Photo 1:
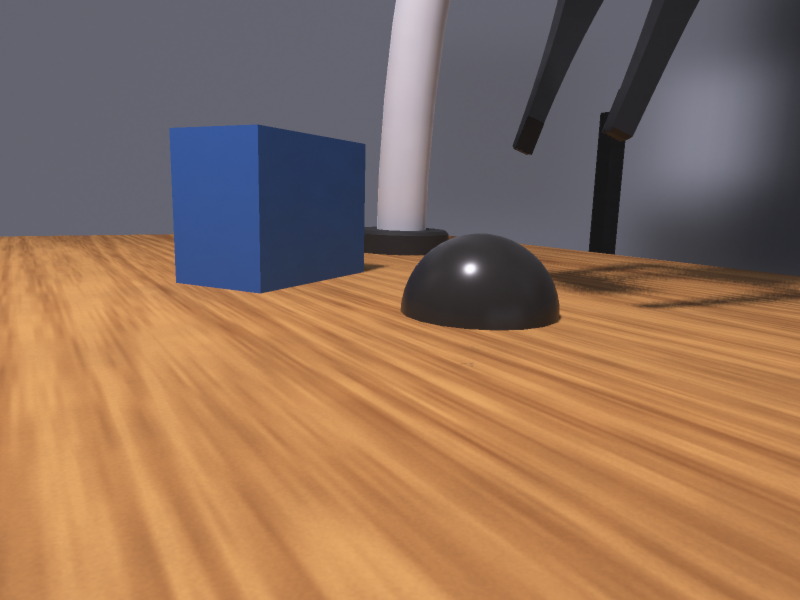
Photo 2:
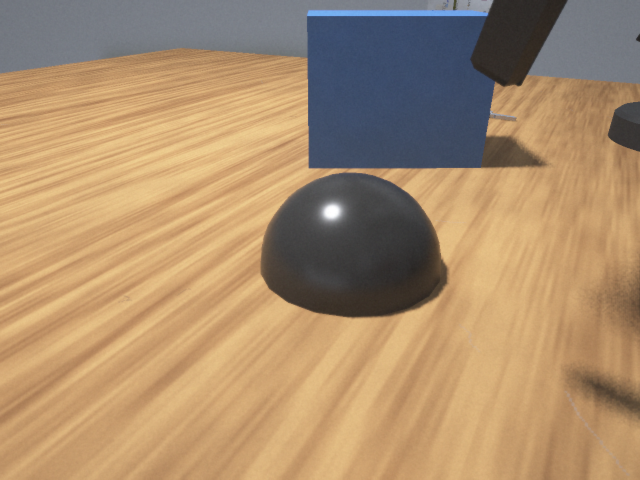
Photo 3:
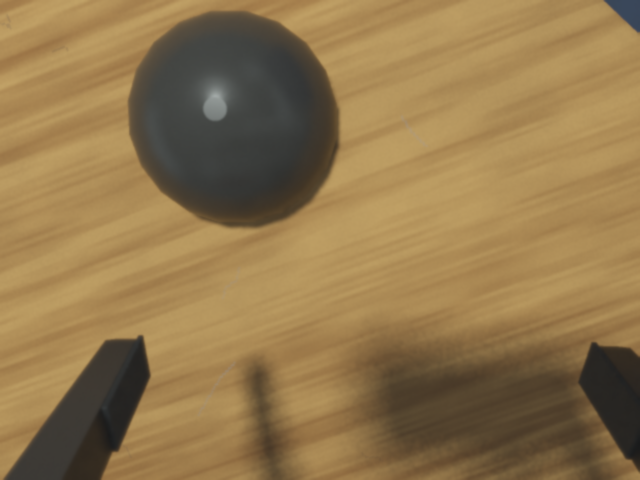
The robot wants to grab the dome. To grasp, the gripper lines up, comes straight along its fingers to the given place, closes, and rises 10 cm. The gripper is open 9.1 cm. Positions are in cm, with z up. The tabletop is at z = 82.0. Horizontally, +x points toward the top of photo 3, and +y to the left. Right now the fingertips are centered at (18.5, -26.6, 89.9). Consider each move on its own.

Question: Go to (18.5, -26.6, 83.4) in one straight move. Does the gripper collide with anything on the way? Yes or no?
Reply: No

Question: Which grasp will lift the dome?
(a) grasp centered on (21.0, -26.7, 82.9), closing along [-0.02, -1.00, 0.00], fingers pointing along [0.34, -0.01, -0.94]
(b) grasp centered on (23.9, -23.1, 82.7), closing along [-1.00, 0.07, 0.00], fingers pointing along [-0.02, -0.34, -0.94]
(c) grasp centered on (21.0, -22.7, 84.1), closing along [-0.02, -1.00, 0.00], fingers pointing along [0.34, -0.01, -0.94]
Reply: (b)

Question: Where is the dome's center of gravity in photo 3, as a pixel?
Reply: (229, 117)

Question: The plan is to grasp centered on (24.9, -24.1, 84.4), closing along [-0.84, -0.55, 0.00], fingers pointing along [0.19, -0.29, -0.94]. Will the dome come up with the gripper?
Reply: No

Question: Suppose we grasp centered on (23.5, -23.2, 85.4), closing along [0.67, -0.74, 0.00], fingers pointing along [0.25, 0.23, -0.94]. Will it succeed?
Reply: No

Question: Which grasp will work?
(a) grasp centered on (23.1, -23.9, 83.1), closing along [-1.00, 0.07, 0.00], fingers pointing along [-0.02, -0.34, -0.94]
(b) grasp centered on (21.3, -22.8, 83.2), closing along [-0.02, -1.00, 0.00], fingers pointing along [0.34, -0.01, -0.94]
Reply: (a)

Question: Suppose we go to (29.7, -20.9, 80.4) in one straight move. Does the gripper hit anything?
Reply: Yes.

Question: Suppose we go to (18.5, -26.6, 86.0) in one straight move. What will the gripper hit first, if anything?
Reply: Nothing

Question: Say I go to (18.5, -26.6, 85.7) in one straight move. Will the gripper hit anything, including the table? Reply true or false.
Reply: false
